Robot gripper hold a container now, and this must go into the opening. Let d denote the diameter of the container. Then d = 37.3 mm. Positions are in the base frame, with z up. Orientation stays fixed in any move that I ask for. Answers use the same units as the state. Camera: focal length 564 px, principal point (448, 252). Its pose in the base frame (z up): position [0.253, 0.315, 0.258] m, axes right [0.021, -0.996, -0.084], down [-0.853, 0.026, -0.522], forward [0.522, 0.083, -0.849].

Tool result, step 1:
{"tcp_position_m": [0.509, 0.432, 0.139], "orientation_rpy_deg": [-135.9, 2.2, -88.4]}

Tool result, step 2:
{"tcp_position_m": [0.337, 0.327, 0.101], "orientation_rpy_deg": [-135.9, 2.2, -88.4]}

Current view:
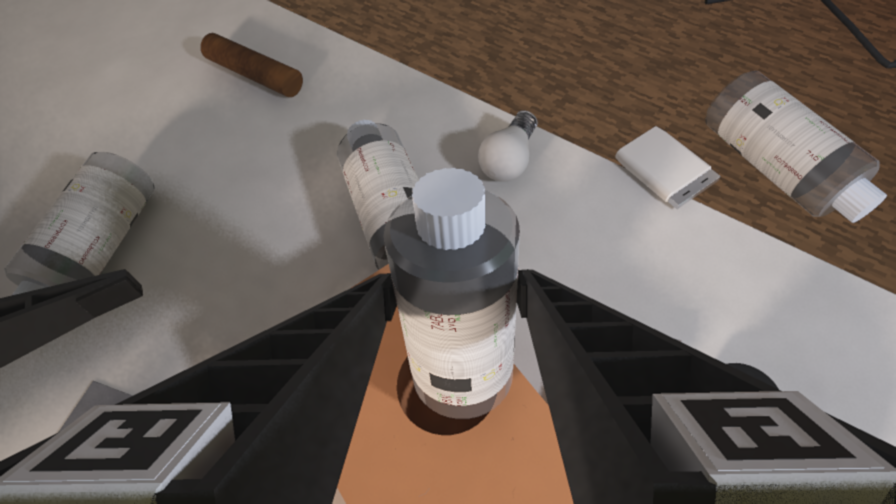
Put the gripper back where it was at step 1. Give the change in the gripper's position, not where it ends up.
[0.172, 0.105, 0.038]
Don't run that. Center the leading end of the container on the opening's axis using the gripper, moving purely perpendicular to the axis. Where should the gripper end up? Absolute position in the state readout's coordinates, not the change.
[0.335, 0.333, 0.101]
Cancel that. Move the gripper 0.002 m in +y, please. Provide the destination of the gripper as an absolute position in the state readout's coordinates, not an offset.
[0.337, 0.329, 0.101]
